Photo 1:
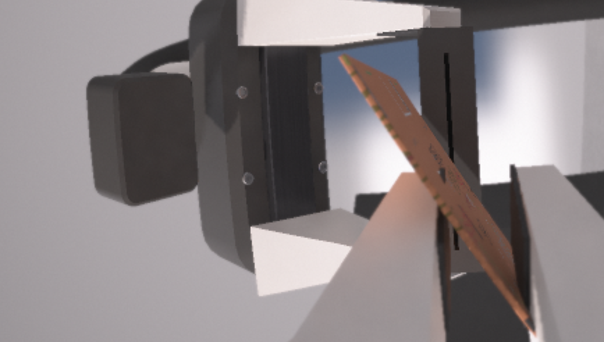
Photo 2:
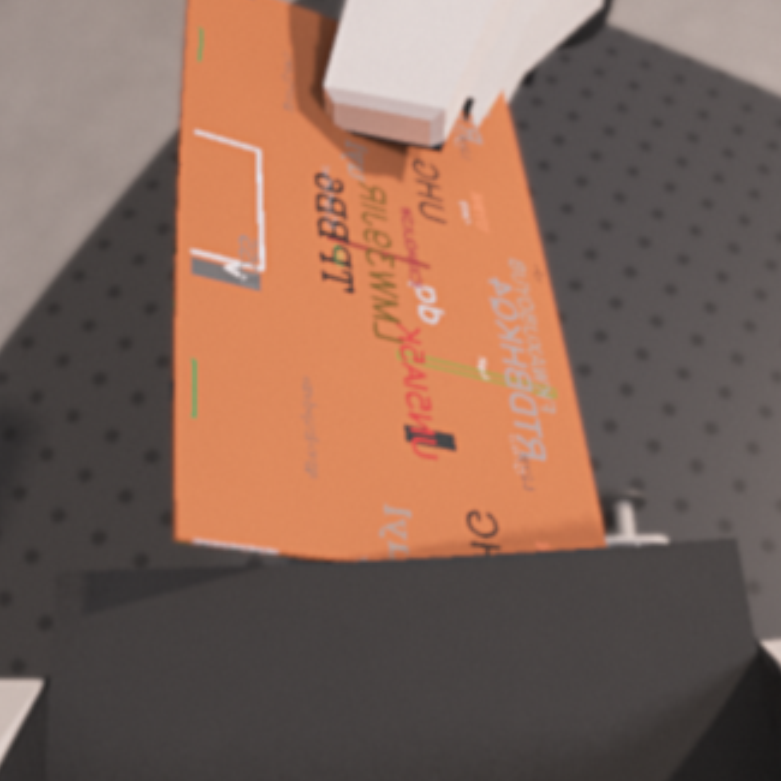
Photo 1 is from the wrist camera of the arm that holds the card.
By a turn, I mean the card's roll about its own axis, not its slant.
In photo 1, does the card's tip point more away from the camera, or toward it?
away
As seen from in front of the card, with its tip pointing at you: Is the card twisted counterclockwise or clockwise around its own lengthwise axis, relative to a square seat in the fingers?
clockwise
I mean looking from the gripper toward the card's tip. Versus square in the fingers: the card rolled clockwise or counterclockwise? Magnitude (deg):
counterclockwise, 31°
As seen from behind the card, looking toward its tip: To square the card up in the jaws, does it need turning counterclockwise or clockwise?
clockwise
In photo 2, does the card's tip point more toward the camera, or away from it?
toward
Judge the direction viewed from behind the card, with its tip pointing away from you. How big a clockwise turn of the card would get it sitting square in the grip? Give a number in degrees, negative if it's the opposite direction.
+31
